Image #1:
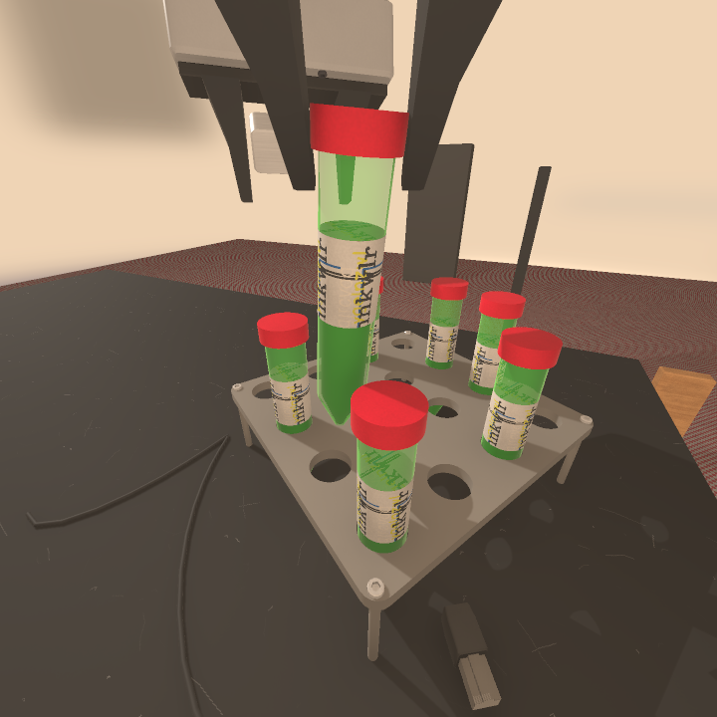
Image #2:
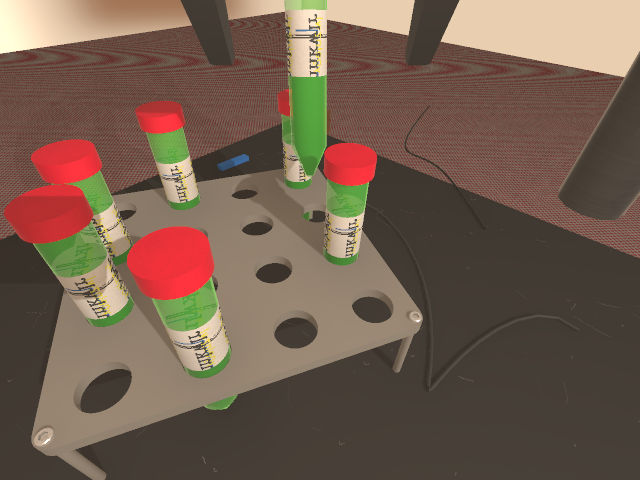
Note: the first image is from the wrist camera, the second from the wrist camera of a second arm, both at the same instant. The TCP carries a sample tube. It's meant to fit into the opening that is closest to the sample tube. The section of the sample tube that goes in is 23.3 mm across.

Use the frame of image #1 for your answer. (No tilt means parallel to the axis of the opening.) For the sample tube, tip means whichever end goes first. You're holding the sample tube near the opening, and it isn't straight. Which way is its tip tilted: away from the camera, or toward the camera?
away
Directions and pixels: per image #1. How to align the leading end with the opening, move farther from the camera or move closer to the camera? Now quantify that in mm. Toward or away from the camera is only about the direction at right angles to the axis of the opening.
0.7 mm farther
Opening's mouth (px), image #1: (330, 465)
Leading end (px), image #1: (339, 421)
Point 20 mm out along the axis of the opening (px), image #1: (329, 438)
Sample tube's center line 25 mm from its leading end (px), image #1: (342, 385)
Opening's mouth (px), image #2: (316, 212)
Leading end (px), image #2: (309, 175)
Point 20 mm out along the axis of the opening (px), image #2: (317, 190)
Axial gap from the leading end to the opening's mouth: 31.6 mm
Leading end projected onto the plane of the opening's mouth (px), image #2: (309, 211)
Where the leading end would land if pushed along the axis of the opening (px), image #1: (341, 465)
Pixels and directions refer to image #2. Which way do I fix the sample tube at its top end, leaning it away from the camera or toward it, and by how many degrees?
Toward the camera, 10°
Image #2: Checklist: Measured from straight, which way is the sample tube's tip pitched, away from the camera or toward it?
The tip is pitched 10° toward the camera.
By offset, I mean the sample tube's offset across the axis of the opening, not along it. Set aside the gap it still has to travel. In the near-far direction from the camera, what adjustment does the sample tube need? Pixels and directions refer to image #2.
Move it nearer the camera.
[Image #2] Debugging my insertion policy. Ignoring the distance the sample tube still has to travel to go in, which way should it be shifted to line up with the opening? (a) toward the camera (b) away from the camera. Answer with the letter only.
a
